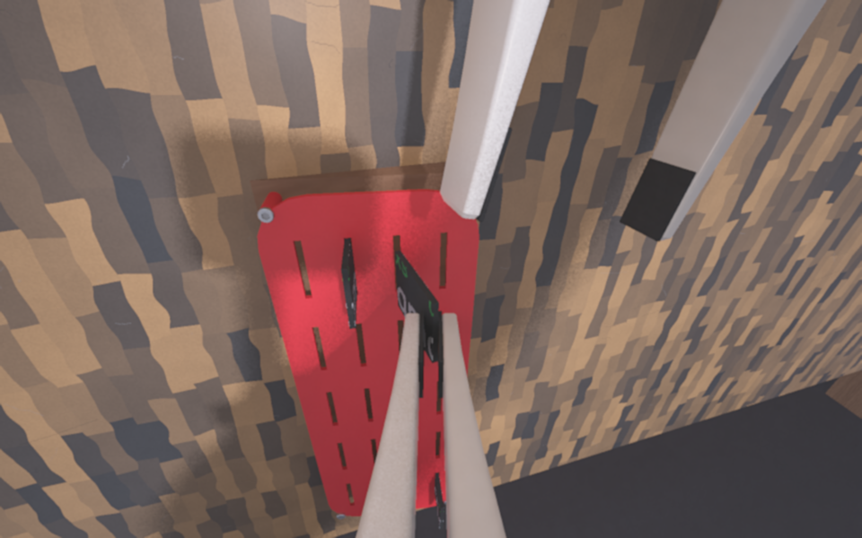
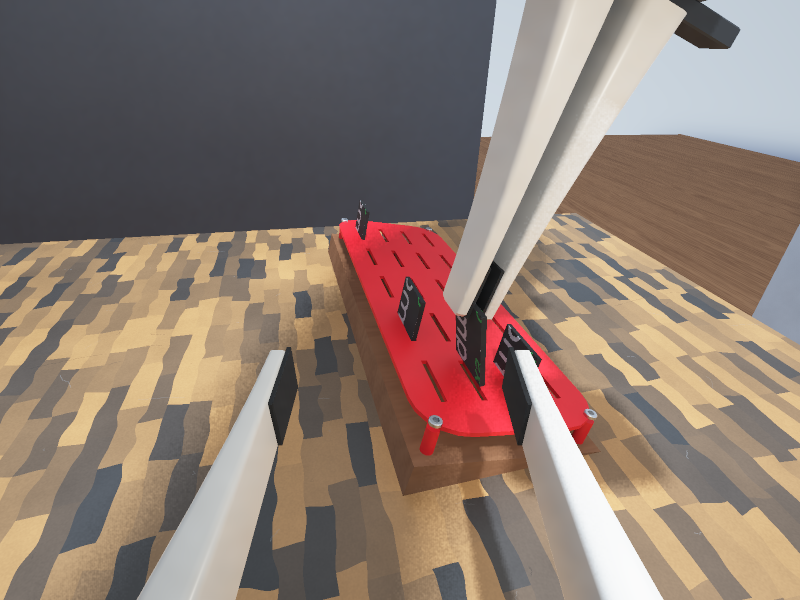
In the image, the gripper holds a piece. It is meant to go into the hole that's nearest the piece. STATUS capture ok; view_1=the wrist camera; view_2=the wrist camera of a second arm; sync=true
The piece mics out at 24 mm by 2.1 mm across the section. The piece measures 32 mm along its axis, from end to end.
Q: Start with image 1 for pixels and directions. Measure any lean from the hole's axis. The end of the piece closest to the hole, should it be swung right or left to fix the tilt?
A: It should be swung right.
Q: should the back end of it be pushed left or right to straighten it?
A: left
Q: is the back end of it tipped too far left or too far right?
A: right
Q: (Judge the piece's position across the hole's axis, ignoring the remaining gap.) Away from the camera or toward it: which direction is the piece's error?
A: Away from the camera.
